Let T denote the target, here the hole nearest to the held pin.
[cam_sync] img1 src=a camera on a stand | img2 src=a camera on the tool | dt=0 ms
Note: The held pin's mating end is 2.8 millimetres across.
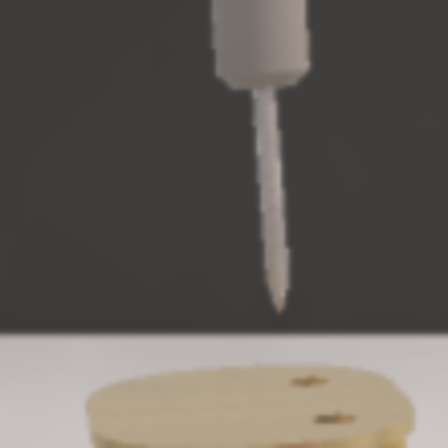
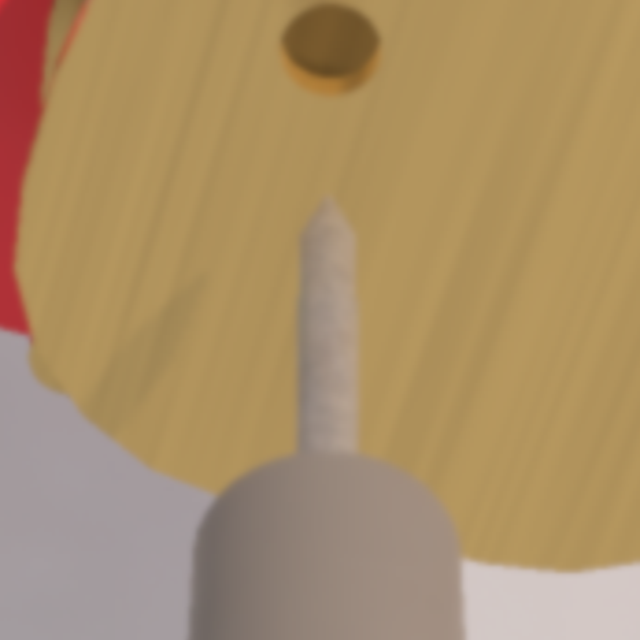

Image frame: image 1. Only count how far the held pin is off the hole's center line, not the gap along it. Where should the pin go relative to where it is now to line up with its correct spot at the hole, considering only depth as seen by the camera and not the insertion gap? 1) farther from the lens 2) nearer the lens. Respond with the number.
1

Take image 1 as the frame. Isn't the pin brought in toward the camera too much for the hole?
Yes

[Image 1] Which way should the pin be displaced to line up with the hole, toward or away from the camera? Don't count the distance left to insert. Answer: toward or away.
away

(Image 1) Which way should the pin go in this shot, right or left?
It should go right.
